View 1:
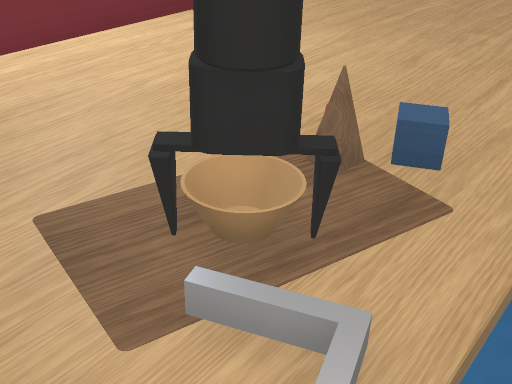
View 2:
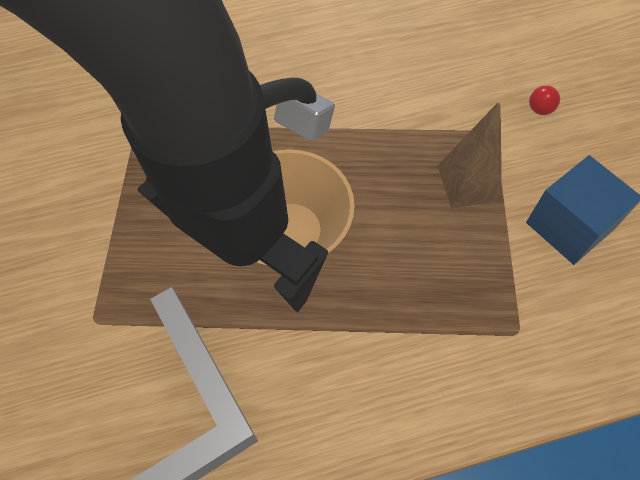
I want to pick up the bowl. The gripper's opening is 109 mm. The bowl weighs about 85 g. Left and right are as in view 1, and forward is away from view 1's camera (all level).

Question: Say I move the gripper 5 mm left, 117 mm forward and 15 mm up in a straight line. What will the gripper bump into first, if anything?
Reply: The bowl
